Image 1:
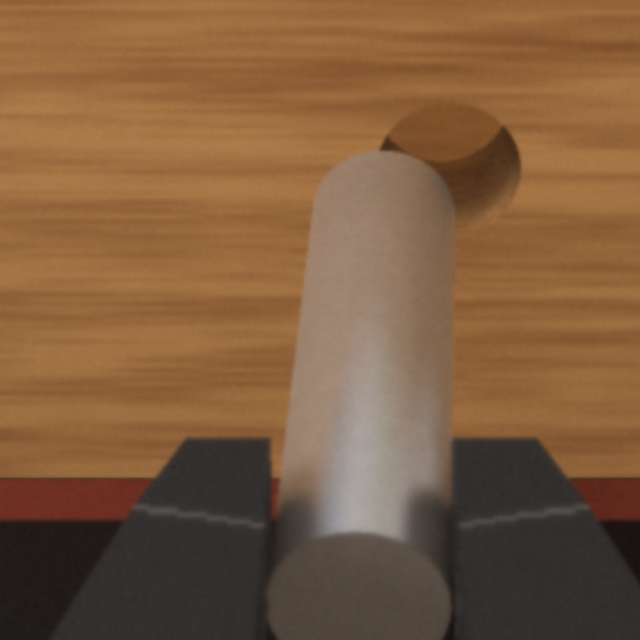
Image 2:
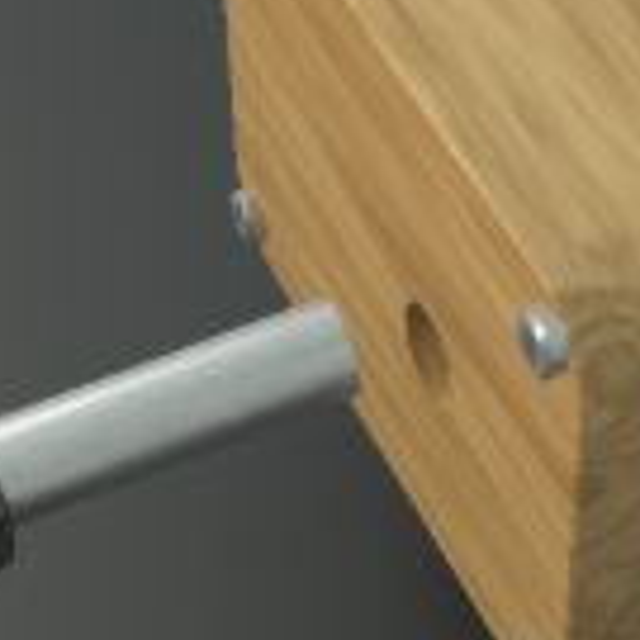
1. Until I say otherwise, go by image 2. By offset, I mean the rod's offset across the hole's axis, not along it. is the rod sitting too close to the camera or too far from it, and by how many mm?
too far from the camera, 3.3 mm
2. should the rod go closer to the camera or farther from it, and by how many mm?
closer to the camera, 3.3 mm
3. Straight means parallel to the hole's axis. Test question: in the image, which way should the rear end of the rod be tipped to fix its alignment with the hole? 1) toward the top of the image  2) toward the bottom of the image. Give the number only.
1
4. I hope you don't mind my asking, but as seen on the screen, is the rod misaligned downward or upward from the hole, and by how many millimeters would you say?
Upward, 3.4 mm
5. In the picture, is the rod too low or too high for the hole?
It's too high in the picture.
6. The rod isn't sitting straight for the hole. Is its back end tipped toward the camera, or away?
Away
